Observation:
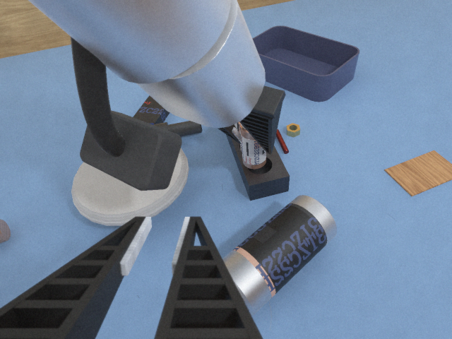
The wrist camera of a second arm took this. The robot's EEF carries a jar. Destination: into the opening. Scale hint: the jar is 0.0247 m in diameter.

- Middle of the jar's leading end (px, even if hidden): [254, 161]
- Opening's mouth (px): [259, 164]
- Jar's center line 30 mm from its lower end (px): [253, 140]
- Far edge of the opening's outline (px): [259, 155]
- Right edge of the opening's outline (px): [272, 164]
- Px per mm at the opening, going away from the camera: 0.7
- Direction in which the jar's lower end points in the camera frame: [0.09, 0.67, 0.74]
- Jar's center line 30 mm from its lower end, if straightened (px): [253, 140]
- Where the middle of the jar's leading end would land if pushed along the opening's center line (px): [254, 164]
